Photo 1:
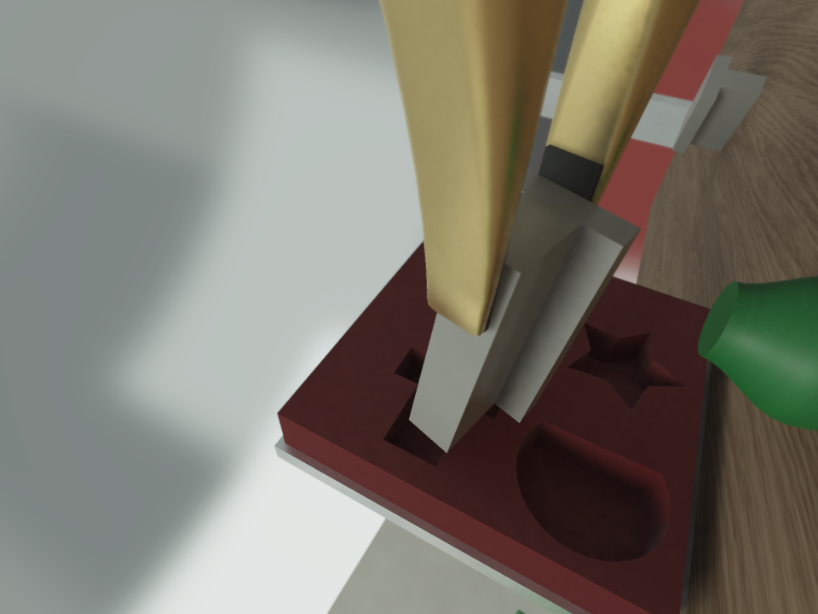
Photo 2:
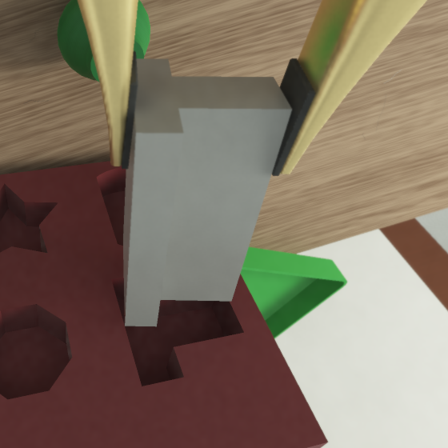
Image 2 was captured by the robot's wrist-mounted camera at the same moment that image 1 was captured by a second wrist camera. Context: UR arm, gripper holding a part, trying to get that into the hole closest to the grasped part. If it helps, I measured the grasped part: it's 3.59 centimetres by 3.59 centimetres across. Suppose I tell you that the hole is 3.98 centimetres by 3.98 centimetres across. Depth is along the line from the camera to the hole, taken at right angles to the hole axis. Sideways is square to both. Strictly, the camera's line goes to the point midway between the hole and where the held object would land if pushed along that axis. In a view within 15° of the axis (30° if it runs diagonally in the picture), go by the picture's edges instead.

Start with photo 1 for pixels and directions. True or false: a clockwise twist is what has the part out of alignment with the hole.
True

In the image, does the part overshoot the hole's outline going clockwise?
Yes.

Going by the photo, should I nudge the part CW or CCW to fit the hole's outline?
Nudge it 14° CCW.

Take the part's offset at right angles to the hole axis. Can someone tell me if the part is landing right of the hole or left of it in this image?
It's landing right of it.

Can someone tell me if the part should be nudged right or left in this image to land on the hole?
It should be nudged left.

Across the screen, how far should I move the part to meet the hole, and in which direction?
9 mm to the left

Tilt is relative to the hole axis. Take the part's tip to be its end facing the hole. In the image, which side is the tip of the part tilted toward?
Left

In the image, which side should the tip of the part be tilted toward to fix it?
Right

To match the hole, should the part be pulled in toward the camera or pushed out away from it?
Pushed out

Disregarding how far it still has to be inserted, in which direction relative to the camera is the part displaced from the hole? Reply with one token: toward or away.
toward

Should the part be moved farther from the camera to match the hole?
Yes
